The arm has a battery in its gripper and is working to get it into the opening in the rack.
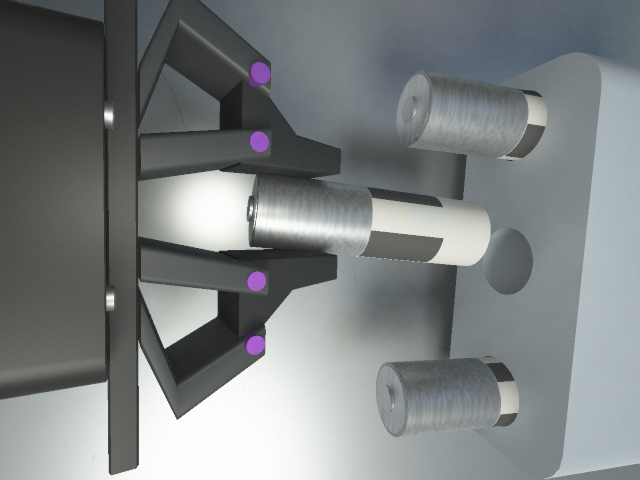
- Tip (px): (468, 234)
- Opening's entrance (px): (505, 261)
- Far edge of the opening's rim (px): (482, 259)
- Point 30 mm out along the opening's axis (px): (423, 258)
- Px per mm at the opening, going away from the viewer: 2.3
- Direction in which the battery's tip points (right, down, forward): [0.96, 0.10, 0.26]
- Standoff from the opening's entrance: 11.1 mm
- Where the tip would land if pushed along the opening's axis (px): (496, 235)
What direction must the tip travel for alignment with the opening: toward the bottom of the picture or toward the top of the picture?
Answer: Down
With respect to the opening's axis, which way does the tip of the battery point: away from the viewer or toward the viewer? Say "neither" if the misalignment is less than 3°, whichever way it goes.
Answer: neither
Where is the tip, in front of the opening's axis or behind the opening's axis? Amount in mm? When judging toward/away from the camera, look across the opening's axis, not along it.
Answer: 4.3 mm behind
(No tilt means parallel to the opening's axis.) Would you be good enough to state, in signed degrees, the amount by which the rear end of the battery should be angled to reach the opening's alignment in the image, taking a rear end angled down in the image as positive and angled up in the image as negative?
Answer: +2.9°
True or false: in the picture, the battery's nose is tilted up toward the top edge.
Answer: False
